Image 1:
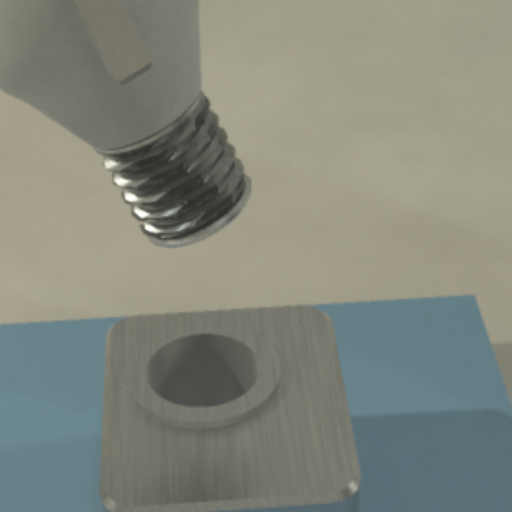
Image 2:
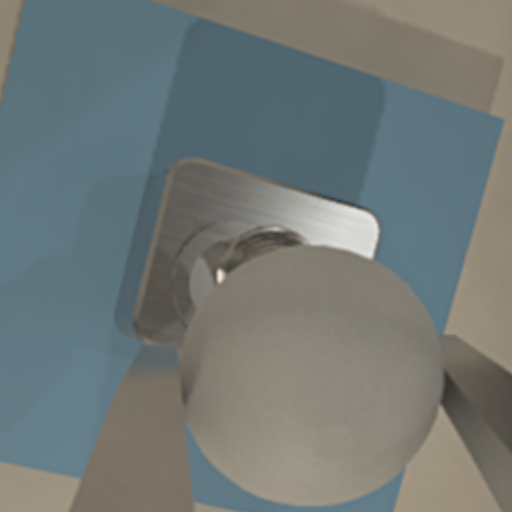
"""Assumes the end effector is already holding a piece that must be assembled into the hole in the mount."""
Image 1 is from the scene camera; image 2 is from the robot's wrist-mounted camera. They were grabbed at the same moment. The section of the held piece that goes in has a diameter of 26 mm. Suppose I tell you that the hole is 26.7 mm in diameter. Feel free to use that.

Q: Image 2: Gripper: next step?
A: Swing the piece's tail end 21° up in the image and 10° away from the camera, pivoting on its leading end. Shift the piece 2.7 mm down in the image and 2.7 mm away from the camera. Then guide it straight in.
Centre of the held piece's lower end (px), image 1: (200, 212)
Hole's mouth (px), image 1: (203, 369)
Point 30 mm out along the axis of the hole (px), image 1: (195, 264)
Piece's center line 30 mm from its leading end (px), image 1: (134, 93)
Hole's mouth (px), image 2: (233, 284)
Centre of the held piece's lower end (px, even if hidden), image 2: (268, 273)
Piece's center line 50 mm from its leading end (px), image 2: (301, 361)
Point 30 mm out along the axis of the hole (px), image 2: (264, 284)
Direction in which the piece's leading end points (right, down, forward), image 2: [-0.02, -0.49, 0.87]
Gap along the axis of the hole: 41.3 mm
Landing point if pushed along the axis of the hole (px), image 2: (224, 275)
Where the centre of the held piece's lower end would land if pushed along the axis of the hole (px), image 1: (210, 359)

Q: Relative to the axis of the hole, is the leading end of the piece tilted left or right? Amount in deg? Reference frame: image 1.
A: Right, 23°
